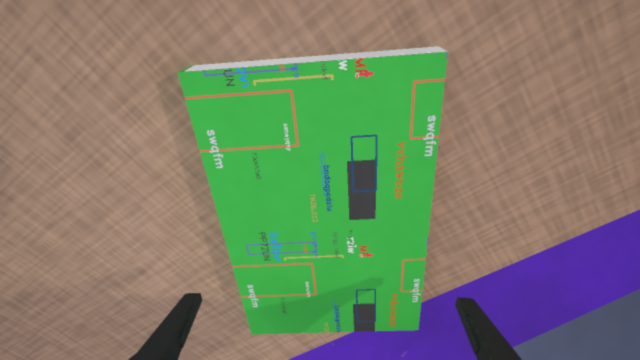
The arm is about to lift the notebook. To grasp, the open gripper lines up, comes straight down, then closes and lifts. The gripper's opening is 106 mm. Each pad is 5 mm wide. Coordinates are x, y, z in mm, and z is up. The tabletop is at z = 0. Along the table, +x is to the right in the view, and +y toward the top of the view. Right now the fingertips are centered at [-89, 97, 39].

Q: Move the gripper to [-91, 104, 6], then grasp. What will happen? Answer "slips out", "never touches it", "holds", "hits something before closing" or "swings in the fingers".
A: holds

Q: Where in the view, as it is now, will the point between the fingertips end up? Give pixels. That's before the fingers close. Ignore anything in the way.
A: [324, 233]

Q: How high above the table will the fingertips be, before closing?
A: 6 mm

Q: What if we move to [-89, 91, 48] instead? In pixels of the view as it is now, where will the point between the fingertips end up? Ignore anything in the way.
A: [327, 325]

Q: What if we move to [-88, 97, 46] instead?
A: [330, 311]
